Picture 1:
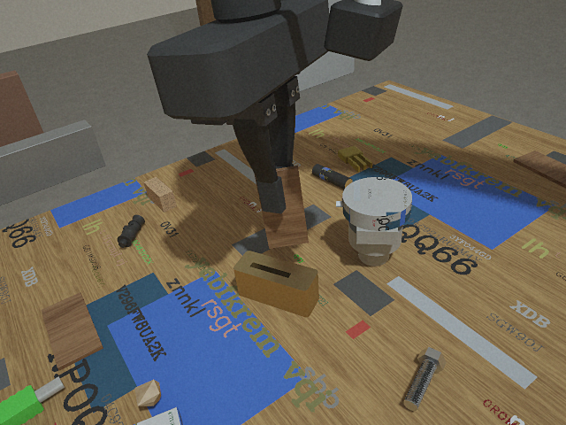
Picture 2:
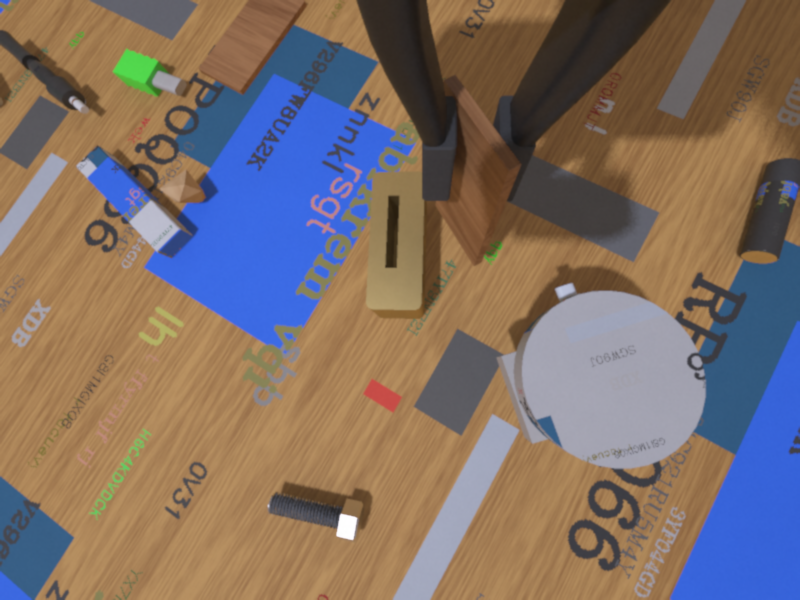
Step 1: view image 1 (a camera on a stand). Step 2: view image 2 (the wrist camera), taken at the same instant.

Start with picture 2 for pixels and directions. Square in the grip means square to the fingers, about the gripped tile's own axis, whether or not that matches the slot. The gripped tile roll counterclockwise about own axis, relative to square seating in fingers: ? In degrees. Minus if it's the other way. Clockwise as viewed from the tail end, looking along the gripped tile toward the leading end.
30
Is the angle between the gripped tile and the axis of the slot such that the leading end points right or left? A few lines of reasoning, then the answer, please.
Leading end at (457, 233)
50 mm back along its center line: (471, 167)
If it were straight, that would be at (464, 180)
The difference has a component of 8.7 px right
At about 3.11 px/mm, that's 8.7 / 3.11 = 2.8 mm
Its tail end leans asin(2.8 / 50) = 3° that way, so its leading end points left
So: left
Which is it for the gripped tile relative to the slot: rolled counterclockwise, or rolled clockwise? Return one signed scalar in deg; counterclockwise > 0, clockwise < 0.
30
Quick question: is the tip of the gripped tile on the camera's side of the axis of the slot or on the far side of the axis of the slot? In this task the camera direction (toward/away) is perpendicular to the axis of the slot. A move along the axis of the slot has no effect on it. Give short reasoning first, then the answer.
Picture 2: leading end at (457, 233), slot at (392, 231)
Picture 1: leading end at (288, 244), slot at (270, 269)
Let g be the gap along the axis, d the offset away from picture 2's camera, and s the offset to the right in picture 2
s ≈ 29.6 mm
In picture 2 it looks -10.8 mm out along the axis: 0.37 g + 0.91 d - 0.2 s = -10.8
In picture 1 it looks 19.1 mm out along the axis: 0.72 g + 0.29 d + 0.62 s = 19.1
Solving: g = 3.8 mm, d = -6.9 mm
So: camera's side
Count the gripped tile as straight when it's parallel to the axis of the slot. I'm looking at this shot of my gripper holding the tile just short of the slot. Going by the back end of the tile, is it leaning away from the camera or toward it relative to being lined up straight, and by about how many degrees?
Away from the camera, 5°
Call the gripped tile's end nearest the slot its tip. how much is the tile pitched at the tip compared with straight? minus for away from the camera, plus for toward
+5°
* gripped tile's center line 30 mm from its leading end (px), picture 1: (283, 215)
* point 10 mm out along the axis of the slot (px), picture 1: (268, 260)
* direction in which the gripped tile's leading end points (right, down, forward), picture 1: [0.15, 0.84, 0.52]
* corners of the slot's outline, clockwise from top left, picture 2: (388, 195), (399, 195), (396, 268), (385, 268)
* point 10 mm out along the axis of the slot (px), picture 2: (389, 223)
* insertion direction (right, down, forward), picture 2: [0.10, 0.18, 0.98]
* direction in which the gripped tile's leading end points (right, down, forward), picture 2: [0.06, 0.27, 0.96]
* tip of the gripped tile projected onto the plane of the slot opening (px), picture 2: (457, 236)
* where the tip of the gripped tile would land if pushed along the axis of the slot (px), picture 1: (289, 247)
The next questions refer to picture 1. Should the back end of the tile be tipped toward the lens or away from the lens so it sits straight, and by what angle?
Toward the lens, 5°
